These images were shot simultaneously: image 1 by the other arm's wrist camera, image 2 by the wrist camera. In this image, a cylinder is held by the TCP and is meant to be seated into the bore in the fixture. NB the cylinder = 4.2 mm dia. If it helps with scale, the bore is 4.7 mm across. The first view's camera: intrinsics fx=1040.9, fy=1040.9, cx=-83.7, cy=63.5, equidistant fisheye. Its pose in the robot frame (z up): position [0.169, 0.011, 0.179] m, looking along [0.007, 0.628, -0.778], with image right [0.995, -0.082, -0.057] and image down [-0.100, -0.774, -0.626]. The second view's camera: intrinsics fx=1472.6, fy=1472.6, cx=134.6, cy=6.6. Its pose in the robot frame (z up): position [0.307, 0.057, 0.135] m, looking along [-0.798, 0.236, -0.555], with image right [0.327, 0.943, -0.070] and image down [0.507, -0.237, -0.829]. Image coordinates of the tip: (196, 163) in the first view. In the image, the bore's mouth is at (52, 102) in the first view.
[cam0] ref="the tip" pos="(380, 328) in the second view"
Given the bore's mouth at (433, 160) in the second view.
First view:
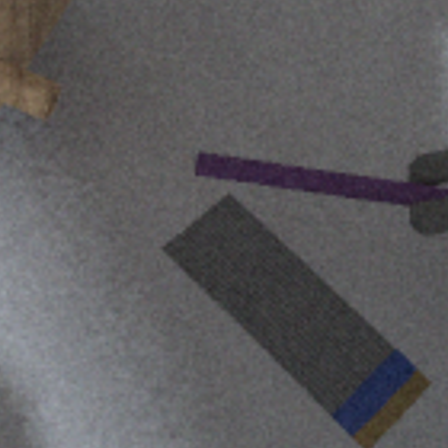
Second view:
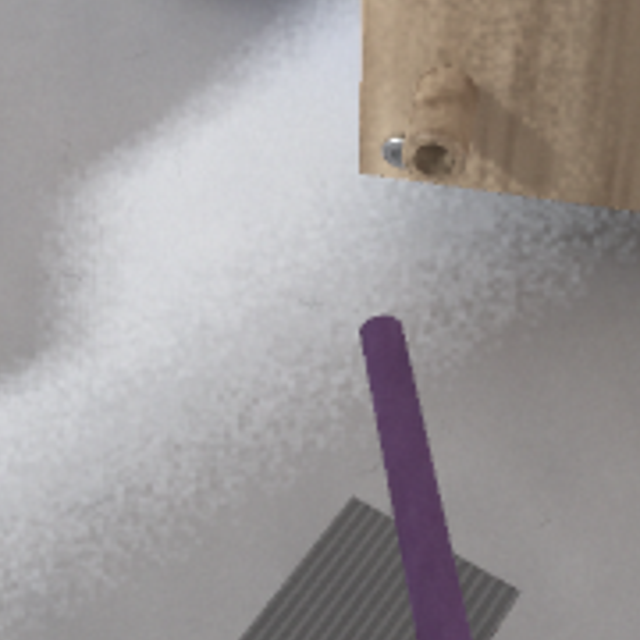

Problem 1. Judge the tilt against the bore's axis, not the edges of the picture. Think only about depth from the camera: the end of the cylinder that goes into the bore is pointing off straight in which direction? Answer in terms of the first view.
Toward the camera

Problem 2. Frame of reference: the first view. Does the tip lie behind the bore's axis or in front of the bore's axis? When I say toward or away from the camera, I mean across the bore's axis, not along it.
in front

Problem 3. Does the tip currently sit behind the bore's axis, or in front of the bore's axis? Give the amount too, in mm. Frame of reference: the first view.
3 mm in front

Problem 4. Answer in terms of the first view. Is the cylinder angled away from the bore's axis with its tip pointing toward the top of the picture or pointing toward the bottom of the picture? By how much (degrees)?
15 degrees down

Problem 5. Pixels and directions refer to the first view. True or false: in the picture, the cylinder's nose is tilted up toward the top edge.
False
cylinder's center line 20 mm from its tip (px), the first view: (306, 179)
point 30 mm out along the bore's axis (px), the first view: (202, 166)
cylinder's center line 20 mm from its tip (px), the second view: (415, 500)
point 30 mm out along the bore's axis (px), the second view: (393, 356)
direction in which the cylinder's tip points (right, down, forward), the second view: [-0.01, -0.55, 0.84]
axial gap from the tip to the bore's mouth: 29 mm
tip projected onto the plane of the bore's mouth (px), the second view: (421, 142)
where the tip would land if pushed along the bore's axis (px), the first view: (49, 100)
